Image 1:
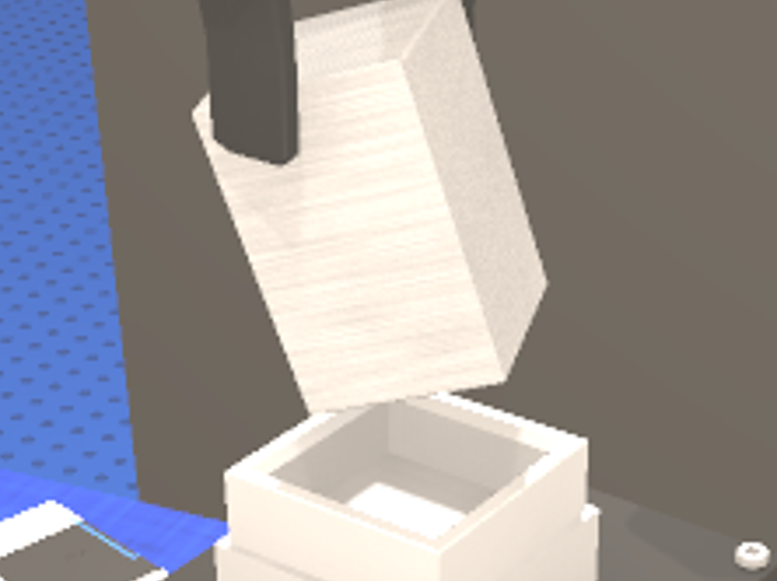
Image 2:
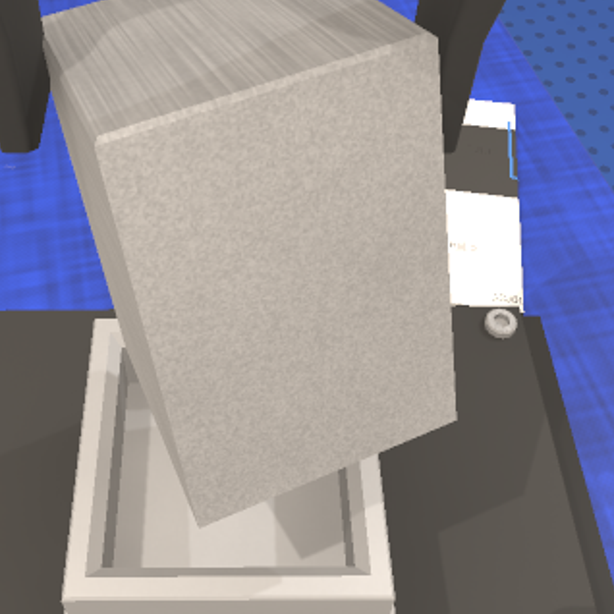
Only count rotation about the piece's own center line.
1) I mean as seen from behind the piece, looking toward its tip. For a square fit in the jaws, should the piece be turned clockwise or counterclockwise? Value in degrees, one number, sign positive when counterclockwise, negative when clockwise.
-20
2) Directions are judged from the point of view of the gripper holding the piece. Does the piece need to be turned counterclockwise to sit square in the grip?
no
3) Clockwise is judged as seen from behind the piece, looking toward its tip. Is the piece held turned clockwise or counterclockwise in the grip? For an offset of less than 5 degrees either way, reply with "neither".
counterclockwise
